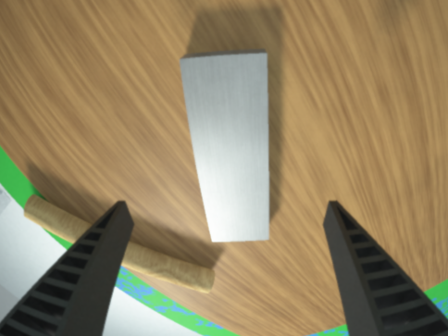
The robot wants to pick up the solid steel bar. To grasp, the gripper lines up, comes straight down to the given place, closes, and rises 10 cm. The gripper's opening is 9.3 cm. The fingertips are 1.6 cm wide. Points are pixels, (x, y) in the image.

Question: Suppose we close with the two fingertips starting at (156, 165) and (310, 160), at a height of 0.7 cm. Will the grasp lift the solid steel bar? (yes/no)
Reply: yes
